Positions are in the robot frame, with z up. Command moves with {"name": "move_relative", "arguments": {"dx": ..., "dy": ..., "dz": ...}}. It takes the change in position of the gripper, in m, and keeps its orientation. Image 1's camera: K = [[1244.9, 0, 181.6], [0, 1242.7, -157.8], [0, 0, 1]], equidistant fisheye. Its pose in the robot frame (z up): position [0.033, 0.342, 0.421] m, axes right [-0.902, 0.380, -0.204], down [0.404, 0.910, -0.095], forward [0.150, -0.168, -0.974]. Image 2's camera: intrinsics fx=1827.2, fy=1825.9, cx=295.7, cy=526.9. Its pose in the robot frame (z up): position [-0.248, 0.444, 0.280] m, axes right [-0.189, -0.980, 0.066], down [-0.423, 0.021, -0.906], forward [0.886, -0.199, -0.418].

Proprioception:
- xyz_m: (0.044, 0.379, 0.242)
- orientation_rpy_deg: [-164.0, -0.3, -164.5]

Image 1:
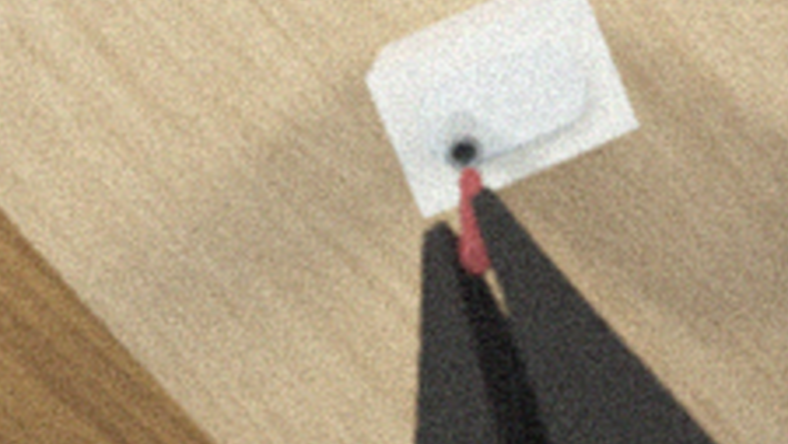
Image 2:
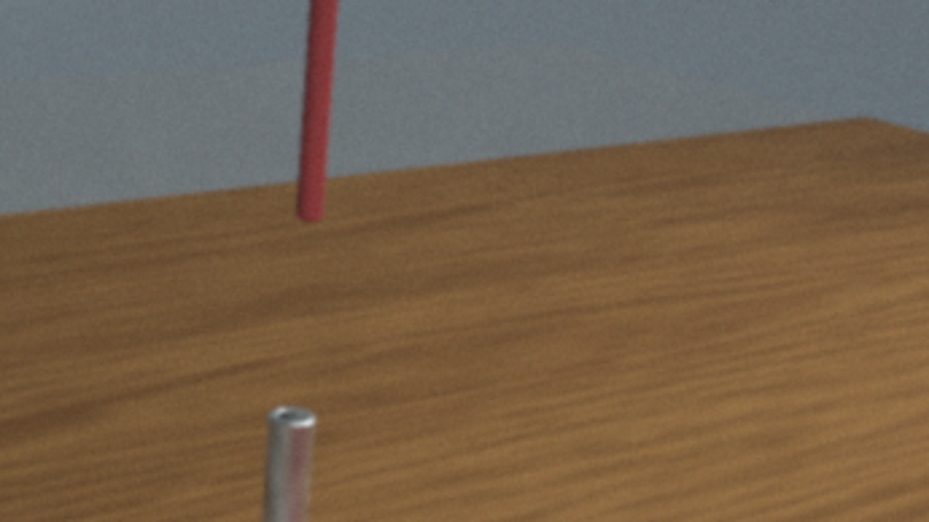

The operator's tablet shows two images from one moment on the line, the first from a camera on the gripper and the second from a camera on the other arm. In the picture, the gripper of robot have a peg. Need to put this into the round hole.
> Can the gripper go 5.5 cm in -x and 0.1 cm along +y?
{"name": "move_relative", "arguments": {"dx": -0.055, "dy": 0.001, "dz": 0.000}}
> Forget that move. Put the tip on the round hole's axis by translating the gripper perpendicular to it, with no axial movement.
{"name": "move_relative", "arguments": {"dx": 0.001, "dy": 0.000, "dz": 0.000}}
